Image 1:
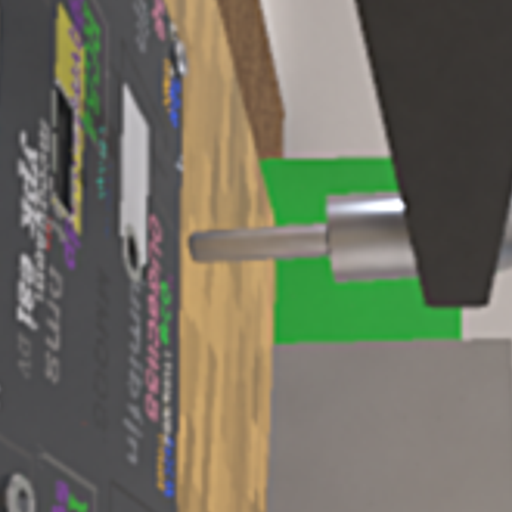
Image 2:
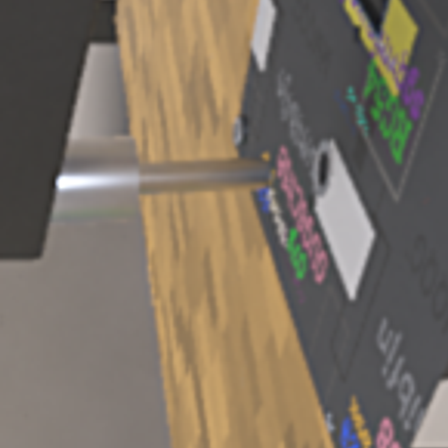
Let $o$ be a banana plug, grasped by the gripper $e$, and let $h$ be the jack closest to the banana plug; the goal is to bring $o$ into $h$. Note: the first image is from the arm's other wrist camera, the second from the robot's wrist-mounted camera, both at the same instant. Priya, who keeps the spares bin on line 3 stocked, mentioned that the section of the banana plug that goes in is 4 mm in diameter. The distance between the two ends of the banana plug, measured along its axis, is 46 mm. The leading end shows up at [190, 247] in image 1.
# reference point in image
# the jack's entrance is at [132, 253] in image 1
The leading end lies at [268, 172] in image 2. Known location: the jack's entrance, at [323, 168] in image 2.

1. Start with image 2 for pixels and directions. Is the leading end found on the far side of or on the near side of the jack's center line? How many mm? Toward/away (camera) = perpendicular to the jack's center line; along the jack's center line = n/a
0.4 mm to the near side
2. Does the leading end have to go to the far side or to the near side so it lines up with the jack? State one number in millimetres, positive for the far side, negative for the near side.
0.4
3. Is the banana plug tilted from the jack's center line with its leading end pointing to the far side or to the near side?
far side
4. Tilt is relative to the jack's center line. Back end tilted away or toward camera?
toward
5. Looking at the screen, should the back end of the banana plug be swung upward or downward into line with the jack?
upward
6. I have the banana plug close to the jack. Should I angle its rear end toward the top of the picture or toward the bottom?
Top
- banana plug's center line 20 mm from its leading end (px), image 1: [347, 238]
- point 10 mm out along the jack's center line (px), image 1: [211, 251]
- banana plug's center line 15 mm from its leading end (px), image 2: [155, 178]
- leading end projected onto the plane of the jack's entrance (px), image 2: [324, 171]
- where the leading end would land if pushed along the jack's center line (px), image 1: [132, 249]
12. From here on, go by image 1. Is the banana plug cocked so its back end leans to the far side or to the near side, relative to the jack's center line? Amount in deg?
1.4° to the far side
